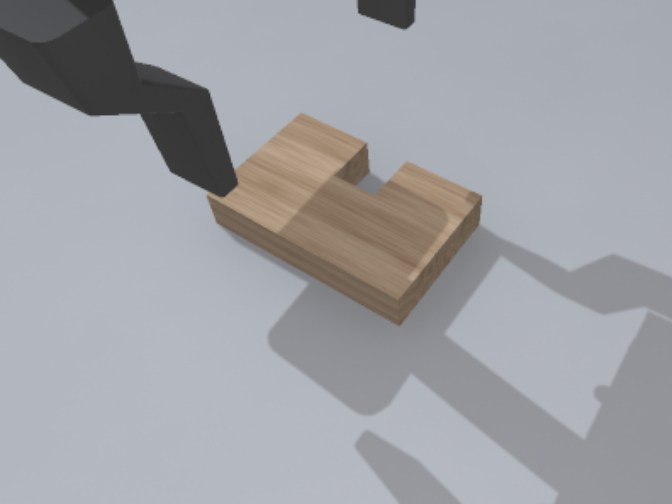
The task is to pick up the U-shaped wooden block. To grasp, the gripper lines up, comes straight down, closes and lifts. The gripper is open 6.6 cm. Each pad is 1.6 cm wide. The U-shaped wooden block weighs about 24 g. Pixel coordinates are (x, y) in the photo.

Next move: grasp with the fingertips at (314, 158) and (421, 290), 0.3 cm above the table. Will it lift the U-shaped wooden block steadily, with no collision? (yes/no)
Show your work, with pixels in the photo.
Way in: a finger hits the U-shaped wooden block at (398, 283).
Answer: no
